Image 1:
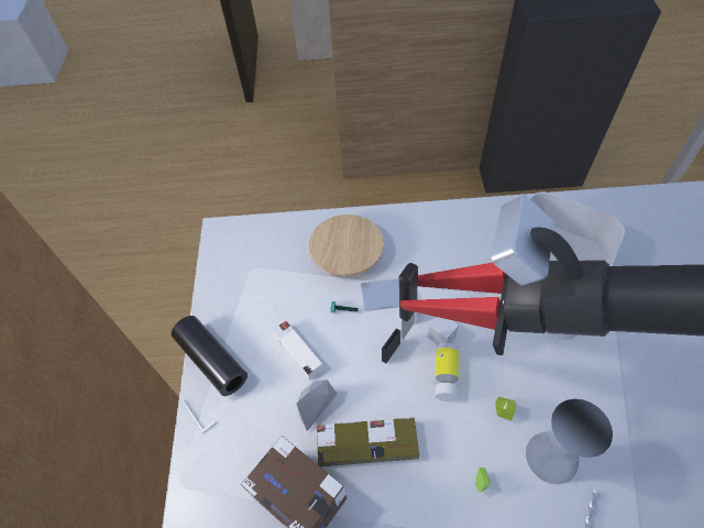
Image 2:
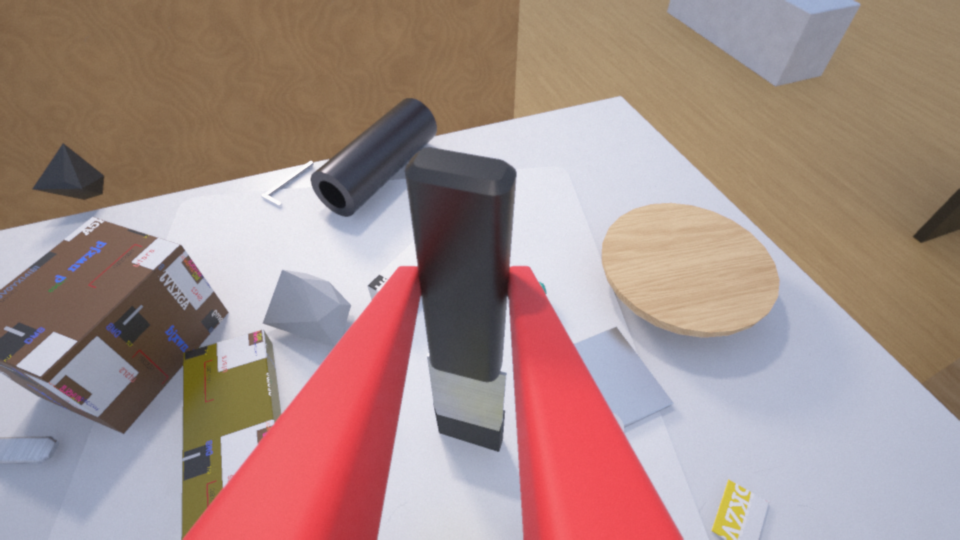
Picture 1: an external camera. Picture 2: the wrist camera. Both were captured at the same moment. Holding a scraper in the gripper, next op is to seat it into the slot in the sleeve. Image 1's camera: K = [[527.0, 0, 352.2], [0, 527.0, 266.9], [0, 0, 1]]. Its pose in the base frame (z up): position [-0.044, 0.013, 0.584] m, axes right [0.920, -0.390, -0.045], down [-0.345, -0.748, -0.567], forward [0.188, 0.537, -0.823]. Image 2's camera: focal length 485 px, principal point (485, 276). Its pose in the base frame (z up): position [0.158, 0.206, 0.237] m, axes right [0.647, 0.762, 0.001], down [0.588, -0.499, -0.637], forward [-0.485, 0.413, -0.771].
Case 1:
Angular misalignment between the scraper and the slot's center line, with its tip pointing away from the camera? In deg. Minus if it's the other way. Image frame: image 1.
-1
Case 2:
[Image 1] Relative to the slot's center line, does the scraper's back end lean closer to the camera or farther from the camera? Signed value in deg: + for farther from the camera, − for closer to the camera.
+1
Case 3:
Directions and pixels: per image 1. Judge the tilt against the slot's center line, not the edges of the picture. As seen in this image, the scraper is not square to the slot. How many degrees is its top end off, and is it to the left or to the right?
2 degrees, to the left
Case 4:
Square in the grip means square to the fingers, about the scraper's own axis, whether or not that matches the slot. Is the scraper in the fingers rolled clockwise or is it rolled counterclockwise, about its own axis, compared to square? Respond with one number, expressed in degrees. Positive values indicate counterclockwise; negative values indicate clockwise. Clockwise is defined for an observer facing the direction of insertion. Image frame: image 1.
-16
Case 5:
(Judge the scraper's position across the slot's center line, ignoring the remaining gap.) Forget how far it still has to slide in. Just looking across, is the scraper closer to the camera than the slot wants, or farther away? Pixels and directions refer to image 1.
closer
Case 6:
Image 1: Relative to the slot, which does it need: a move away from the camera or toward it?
away
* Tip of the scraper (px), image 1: (408, 331)
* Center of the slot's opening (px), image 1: (391, 339)
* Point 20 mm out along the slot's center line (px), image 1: (391, 331)
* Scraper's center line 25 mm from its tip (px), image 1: (408, 320)
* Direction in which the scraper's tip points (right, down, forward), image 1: [0.08, 0.59, 0.81]
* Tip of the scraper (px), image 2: (468, 421)
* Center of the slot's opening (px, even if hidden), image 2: (468, 407)
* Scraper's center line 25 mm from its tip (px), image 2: (467, 388)
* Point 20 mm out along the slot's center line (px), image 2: (467, 386)
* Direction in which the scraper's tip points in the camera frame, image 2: [-0.01, 0.67, 0.74]
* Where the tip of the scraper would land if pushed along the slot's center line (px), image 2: (469, 448)
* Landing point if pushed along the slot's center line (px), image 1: (407, 343)
